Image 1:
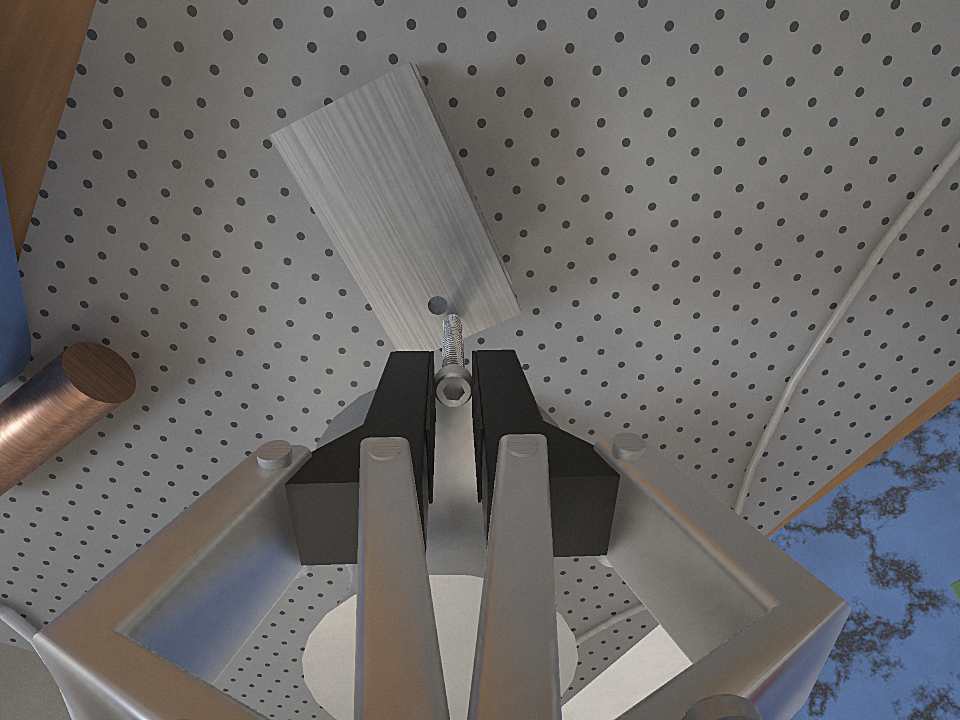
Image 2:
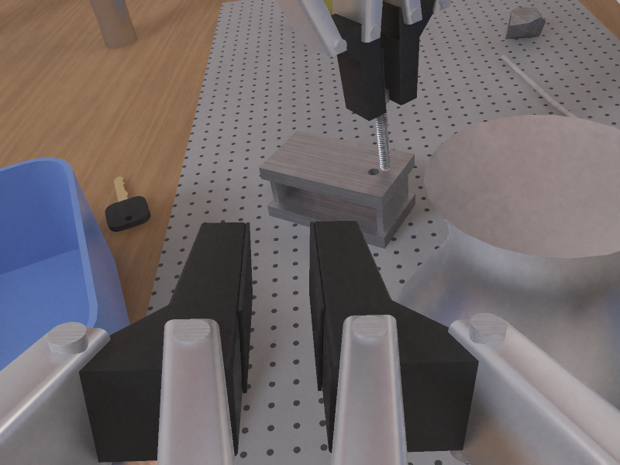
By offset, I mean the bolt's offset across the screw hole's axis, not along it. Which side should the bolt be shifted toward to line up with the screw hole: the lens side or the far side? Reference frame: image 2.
the far side
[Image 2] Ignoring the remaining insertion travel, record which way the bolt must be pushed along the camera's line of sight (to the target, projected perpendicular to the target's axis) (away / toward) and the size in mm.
Away, 0.8 mm
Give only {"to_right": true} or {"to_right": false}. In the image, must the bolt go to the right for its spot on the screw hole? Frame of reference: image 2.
{"to_right": false}
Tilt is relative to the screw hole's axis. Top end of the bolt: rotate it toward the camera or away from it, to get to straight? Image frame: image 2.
Toward
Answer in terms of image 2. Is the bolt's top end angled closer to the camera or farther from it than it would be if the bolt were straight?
It's angled farther from the camera.
